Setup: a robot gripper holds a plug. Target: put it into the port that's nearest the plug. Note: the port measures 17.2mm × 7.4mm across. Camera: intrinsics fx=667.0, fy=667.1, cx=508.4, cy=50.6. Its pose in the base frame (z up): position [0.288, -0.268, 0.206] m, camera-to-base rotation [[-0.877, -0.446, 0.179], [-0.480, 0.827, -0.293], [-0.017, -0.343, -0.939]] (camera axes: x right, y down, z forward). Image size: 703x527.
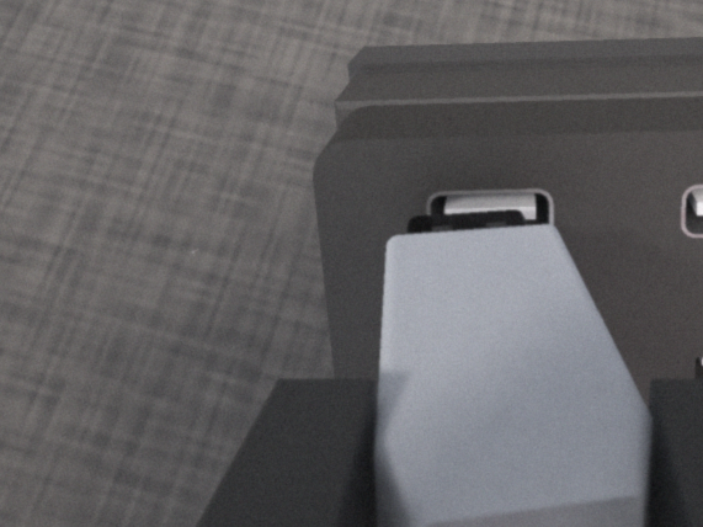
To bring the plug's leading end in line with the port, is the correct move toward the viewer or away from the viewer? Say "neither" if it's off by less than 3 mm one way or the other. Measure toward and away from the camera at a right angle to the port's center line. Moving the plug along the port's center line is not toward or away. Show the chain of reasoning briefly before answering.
Leading end at (466, 233), port at (490, 216)
Gap along the axis ≈ 2.7 mm
Pushed straight in, it lands at (467, 224)
Its miss has a component of 9.3 px away from the viewer
Scale that way ≈ 6.25 px/mm
Offset = 9.3 / 6.25 = 1.5 mm
=> neither
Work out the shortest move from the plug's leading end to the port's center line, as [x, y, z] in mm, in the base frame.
[-2.4, -2.4, 0.6]
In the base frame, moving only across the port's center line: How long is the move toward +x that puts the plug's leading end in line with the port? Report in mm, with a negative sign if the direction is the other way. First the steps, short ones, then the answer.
Move to the right ≈ 3.2 mm, along [-0.91, -0.41, -0.07]
Move away from the viewer ≈ -1.5 mm, along [-0.31, 0.77, -0.56]
x: 3.2 × -0.91 + -1.5 × -0.31 = -2.4 mm
=> -2.4
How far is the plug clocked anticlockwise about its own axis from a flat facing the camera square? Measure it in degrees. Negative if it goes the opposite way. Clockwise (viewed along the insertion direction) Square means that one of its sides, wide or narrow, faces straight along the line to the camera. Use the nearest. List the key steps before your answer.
Across its leading end, its midline runs from (407, 238) to (524, 229)
Square to the camera, that would run from (408, 247) to (523, 220)
So it's rolled about 10° clockwise
=> -10
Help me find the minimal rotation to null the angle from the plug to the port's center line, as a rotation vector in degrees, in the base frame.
[-7, 5, -5]
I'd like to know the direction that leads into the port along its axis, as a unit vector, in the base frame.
[0.28, -0.49, -0.83]
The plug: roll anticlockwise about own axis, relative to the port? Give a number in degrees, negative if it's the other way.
-2
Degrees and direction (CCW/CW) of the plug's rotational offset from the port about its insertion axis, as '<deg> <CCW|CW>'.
2 CW
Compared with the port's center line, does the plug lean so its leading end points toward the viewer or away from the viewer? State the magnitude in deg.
Away, 4 deg
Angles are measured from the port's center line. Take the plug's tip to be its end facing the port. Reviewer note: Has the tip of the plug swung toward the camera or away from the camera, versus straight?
The tip has swung 4° away from the camera.
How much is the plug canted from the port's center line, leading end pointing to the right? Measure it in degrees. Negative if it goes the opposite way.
-8
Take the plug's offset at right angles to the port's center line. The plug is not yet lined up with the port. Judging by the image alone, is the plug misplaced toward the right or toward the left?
Toward the left
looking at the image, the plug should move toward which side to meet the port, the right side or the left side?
the right side
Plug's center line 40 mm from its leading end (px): (509, 447)
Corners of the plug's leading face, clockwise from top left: (406, 215), (524, 207), (524, 251), (408, 260)
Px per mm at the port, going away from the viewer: 6.3
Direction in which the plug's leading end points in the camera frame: [-0.15, -0.18, 0.97]
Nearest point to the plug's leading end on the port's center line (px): (489, 226)
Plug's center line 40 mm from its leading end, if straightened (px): (436, 477)
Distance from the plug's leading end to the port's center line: 3.5 mm
